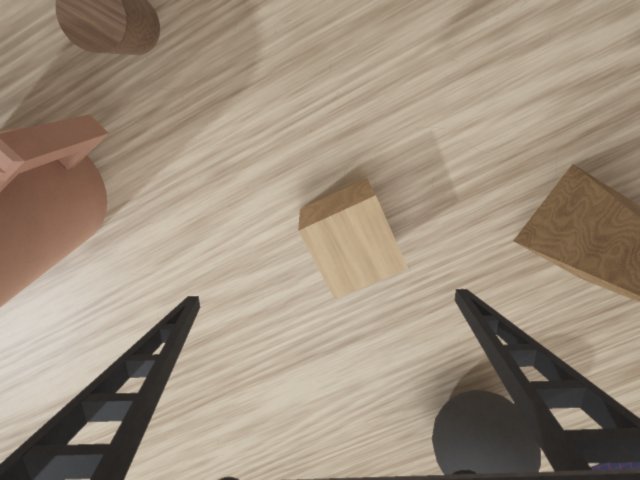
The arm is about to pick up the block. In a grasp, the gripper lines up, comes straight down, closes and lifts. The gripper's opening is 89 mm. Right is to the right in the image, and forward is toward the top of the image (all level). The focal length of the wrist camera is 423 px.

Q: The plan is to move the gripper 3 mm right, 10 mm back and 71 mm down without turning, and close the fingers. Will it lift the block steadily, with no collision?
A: No

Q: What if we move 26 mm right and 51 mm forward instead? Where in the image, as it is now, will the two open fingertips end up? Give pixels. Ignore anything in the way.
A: (269, 154) and (561, 147)

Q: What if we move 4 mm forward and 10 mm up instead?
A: (191, 307) and (465, 299)

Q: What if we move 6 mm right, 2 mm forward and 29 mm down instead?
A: (230, 261) and (447, 255)
